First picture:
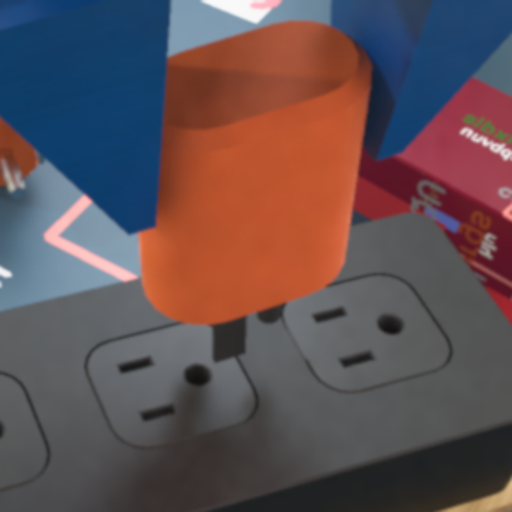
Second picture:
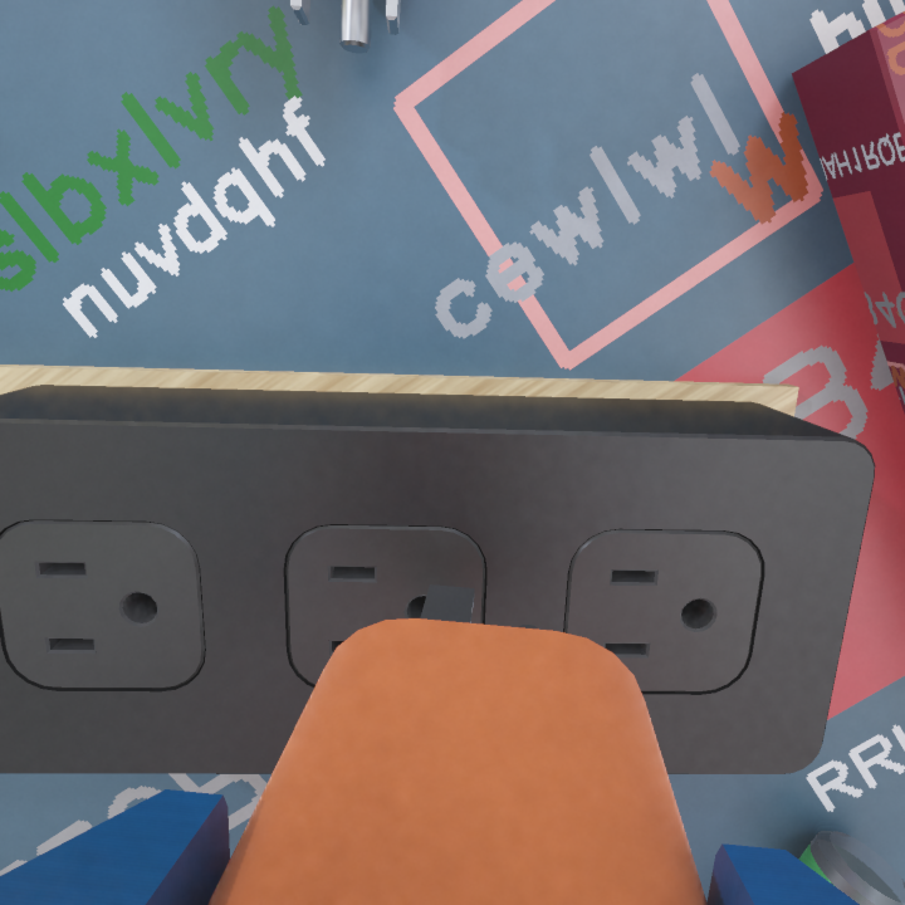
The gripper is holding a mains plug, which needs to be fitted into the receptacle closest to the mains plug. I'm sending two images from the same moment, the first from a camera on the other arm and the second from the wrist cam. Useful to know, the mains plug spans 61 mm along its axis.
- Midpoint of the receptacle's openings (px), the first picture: (170, 382)
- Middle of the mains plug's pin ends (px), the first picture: (240, 325)
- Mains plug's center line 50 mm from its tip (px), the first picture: (247, 128)
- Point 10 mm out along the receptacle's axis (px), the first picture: (175, 349)
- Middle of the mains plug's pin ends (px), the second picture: (485, 634)
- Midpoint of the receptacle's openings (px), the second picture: (385, 611)
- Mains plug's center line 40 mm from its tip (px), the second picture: (465, 877)
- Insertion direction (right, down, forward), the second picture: [-0.03, -0.25, 0.97]
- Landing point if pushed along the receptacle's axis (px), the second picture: (480, 601)
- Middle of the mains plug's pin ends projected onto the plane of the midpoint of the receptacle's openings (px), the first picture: (234, 357)
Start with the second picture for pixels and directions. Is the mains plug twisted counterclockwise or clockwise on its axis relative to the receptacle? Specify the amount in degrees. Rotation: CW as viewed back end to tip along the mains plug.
Clockwise, 1.1 deg
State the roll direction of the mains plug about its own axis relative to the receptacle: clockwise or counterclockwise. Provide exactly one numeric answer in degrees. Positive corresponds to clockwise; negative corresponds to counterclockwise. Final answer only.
1.1
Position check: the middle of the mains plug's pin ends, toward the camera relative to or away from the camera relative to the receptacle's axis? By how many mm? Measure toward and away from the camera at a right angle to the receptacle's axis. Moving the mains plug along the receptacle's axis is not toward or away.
Toward, 1 mm
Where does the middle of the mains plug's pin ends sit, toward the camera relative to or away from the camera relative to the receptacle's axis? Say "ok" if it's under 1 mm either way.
Toward
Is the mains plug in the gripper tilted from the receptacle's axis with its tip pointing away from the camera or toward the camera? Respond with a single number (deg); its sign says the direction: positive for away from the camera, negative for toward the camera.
0.1
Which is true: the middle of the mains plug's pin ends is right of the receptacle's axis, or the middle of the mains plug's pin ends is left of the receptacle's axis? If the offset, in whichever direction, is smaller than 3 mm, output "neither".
Right
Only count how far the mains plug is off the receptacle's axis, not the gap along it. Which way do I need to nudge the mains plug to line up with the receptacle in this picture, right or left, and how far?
Left, 15 mm
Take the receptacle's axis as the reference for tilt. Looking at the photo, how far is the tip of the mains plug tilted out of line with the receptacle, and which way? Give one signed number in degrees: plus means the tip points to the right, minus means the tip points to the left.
7.2°
